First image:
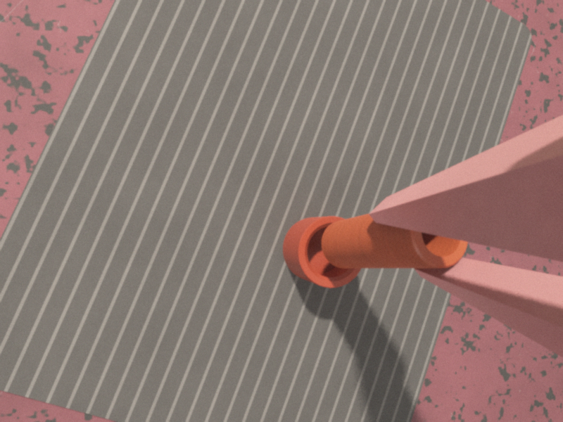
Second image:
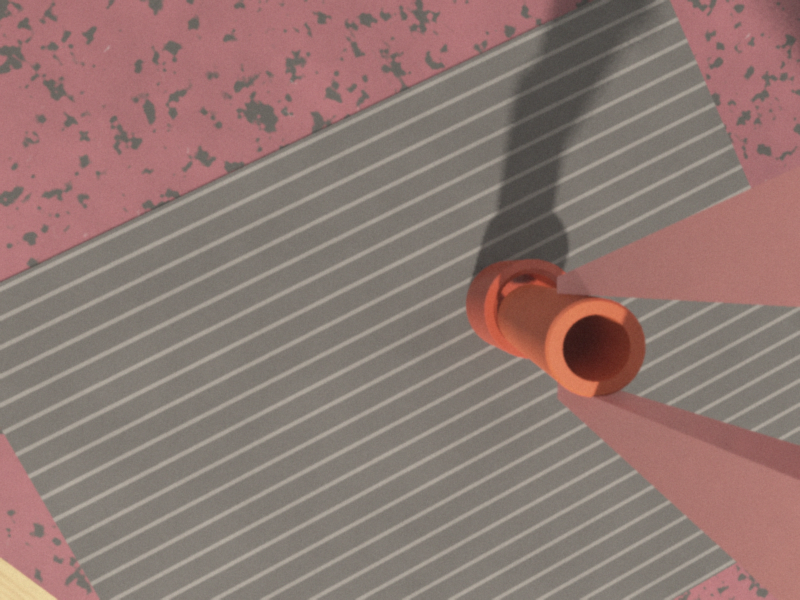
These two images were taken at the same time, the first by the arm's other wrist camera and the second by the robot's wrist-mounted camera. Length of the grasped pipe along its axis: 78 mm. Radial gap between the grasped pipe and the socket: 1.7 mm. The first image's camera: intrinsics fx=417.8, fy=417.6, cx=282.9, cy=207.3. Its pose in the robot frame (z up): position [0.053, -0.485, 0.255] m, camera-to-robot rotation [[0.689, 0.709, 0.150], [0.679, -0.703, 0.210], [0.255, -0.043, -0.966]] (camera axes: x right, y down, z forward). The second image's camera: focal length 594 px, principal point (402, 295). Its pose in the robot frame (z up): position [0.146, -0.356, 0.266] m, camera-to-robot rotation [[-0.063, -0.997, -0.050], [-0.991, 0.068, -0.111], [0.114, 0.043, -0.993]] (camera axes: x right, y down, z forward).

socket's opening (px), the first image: (332, 251)
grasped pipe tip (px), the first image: (343, 244)
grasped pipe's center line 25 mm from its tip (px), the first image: (366, 241)
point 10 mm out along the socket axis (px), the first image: (339, 253)
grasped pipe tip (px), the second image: (531, 317)
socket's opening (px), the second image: (533, 309)
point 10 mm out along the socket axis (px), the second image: (541, 311)
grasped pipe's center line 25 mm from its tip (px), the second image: (546, 324)
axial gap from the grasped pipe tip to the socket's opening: 10.7 mm
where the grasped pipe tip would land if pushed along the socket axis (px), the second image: (522, 315)
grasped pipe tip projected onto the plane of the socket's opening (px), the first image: (335, 243)
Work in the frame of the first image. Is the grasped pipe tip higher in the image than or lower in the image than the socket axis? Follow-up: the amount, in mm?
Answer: 5.0 mm higher
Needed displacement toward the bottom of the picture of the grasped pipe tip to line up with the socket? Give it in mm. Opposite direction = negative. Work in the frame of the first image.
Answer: 5.0
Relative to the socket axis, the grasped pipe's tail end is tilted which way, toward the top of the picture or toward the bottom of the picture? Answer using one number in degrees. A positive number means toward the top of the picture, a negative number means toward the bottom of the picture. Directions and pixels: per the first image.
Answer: 5.9
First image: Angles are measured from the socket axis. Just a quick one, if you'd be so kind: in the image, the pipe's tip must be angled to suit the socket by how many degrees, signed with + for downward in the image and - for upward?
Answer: -5.9°
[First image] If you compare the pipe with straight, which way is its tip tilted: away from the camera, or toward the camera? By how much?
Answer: Toward the camera, 3.5 degrees
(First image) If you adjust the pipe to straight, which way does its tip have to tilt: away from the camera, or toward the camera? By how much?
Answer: Away from the camera, 3.5 degrees
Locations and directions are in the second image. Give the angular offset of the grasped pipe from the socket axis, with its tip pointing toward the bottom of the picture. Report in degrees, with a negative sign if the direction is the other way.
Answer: -2.6
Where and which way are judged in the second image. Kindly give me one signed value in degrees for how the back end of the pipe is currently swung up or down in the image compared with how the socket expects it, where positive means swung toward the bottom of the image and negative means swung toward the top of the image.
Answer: +2.6°
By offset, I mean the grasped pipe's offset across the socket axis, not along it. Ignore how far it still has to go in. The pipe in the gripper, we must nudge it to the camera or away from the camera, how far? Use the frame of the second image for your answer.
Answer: Away from the camera, 3.9 mm.
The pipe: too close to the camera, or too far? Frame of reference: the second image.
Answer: Too close
